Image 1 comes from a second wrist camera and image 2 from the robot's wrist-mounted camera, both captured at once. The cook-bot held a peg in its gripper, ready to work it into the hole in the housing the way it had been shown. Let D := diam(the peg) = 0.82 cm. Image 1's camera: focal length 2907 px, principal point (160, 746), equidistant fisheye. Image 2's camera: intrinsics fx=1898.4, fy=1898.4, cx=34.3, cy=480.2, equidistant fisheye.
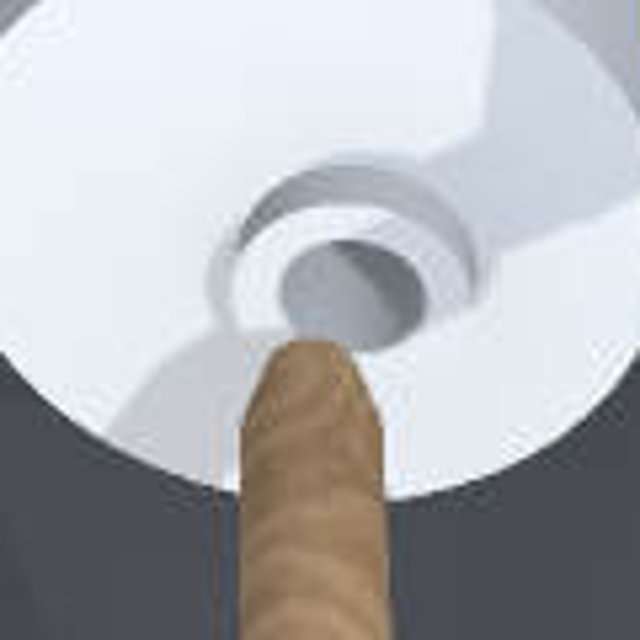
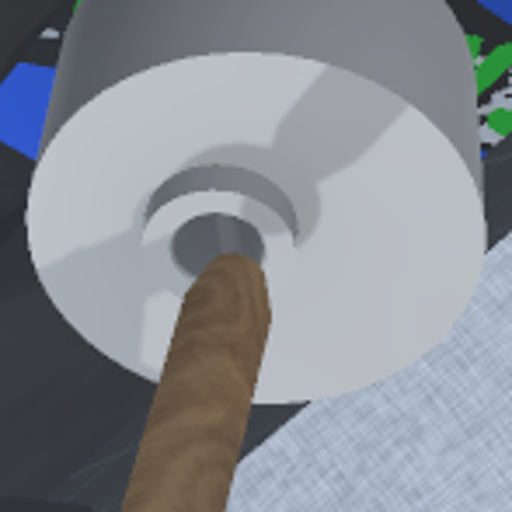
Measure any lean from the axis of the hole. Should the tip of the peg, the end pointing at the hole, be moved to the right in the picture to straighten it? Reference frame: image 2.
No
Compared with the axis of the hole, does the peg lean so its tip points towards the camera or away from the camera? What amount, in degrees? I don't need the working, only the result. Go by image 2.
0°
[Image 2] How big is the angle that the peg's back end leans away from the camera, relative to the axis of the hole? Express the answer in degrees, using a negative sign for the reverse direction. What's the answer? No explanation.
0
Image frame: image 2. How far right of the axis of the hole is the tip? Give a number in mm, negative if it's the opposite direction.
1.9
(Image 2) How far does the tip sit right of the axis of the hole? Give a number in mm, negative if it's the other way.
1.9
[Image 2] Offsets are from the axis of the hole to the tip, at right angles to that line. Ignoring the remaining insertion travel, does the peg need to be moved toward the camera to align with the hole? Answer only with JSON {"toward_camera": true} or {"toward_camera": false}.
{"toward_camera": false}
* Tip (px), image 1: (311, 373)
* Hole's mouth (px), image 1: (351, 301)
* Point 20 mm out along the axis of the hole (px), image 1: (319, 527)
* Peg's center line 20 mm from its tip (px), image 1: (315, 613)
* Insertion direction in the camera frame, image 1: [0.14, -0.73, 0.66]
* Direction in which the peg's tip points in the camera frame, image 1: [0.03, -0.75, 0.67]
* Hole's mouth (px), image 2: (218, 250)
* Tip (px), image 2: (236, 276)
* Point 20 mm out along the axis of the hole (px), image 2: (202, 400)
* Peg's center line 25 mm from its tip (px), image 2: (184, 470)
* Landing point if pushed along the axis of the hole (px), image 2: (239, 239)
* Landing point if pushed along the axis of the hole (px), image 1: (319, 318)
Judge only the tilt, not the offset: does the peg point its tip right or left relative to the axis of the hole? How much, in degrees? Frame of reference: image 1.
Left, 6°
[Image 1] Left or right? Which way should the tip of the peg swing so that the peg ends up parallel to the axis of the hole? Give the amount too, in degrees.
Right, 6°
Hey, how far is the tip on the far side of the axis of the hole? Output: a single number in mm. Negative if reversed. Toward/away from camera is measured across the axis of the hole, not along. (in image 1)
1.7
